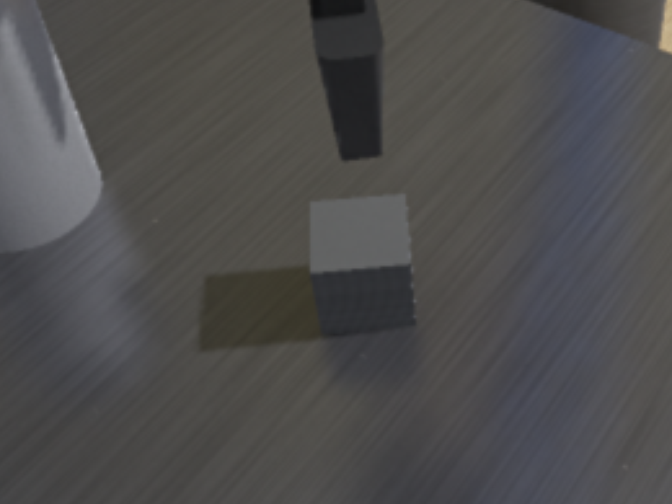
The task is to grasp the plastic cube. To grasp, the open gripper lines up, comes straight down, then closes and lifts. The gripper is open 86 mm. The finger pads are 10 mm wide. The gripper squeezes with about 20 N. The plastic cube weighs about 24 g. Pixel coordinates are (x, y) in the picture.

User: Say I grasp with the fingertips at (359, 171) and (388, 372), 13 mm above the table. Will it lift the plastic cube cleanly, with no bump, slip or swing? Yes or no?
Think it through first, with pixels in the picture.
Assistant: Way in: clear.
The fingers overlap it by 17 mm from their tips.
Width at the pads: 29 mm
Once gripped, the pads press on it head-on.
Weight: about 24 g
Center of mass: (363, 264), 3 mm horizontally from the middle of where it's gripped
The pads can hold that.
Answer: Yes
